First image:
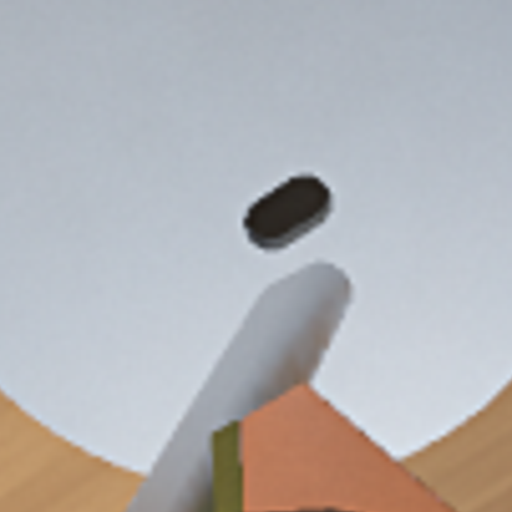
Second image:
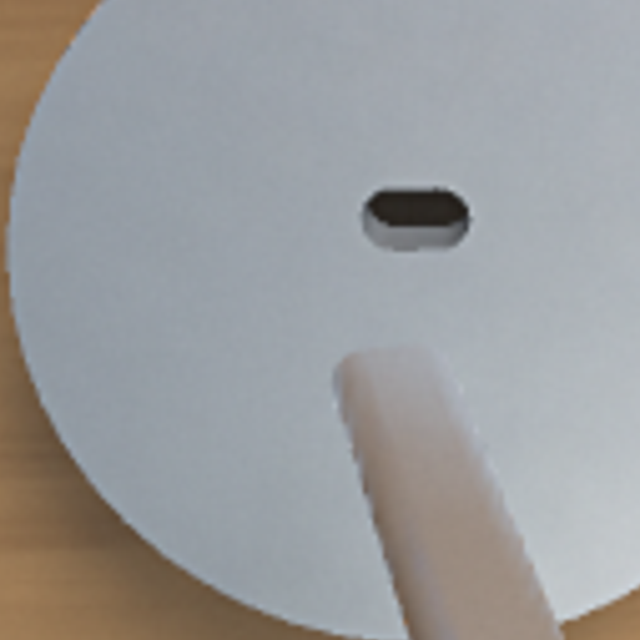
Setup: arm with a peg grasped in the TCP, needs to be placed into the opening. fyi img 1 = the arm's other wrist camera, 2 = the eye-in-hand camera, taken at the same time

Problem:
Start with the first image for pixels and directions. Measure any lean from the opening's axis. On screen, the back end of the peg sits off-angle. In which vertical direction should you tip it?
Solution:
Up
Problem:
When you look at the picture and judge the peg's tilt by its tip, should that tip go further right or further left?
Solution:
The tip should go further left.
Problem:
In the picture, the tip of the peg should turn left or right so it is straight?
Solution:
left
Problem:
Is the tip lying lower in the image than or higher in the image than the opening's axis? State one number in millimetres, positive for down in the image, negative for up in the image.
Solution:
1
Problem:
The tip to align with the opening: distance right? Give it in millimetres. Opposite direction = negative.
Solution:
0
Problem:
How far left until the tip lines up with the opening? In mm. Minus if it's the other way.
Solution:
0
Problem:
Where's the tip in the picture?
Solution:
(303, 301)
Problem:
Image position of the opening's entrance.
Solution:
(288, 212)
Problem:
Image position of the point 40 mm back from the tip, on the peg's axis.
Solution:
(207, 474)
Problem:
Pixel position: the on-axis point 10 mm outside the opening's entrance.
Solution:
(290, 233)
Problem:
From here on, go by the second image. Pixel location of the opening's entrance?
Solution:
(415, 219)
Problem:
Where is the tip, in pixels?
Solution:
(392, 379)
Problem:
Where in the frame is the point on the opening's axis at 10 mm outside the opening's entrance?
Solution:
(410, 260)
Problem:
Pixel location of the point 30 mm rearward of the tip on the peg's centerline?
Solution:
(464, 580)
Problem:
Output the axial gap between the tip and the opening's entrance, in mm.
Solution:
36 mm
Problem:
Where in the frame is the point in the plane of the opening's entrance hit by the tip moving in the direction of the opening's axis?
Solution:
(415, 212)
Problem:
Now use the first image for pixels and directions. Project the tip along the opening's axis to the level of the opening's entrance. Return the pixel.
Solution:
(292, 218)
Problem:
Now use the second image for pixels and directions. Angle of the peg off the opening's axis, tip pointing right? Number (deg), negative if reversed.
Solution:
-13
